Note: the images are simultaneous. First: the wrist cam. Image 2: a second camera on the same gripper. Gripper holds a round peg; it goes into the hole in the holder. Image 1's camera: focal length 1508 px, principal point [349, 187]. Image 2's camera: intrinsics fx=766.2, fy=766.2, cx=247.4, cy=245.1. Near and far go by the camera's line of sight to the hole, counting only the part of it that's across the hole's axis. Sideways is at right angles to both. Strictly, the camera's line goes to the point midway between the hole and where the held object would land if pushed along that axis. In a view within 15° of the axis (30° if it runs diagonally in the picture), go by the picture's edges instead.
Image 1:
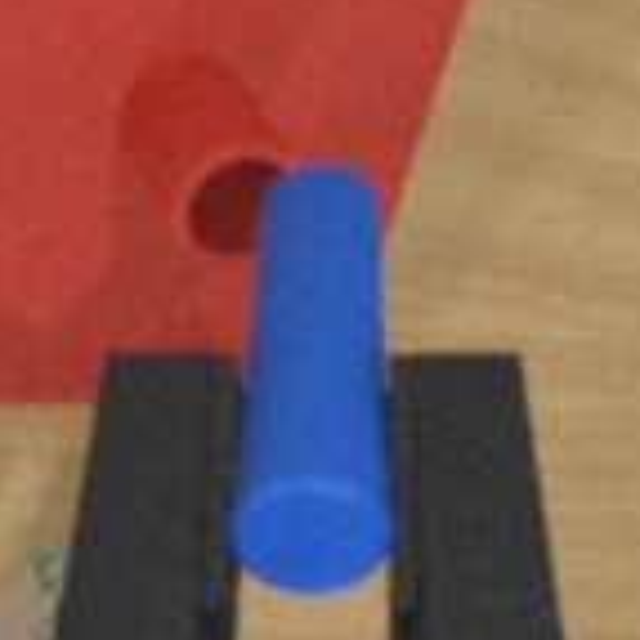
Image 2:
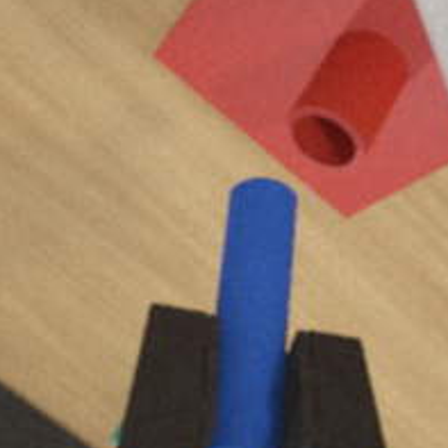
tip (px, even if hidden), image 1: [320, 210]
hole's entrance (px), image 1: [241, 207]
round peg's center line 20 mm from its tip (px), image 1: [316, 323]
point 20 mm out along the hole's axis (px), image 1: [304, 306]
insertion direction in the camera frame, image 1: [-0.37, -0.50, 0.78]
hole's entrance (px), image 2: [323, 141]
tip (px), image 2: [264, 193]
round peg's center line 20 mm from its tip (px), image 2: [254, 292]
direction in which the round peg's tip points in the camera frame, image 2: [0.09, -0.88, 0.46]
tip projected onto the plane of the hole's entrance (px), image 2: [292, 147]
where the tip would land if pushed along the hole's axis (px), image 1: [280, 154]
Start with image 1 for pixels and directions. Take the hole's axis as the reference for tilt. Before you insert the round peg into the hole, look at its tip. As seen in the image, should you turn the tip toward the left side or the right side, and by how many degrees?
The left side, 19 degrees
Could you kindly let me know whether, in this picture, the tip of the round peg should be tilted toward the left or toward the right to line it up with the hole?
The tip should be tilted toward the left.
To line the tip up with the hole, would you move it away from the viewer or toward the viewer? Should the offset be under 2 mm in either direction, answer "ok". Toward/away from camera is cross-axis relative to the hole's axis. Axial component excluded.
away
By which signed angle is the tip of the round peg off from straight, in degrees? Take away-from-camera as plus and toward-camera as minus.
+11°
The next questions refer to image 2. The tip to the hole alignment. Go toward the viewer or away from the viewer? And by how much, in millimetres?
6.1 mm toward
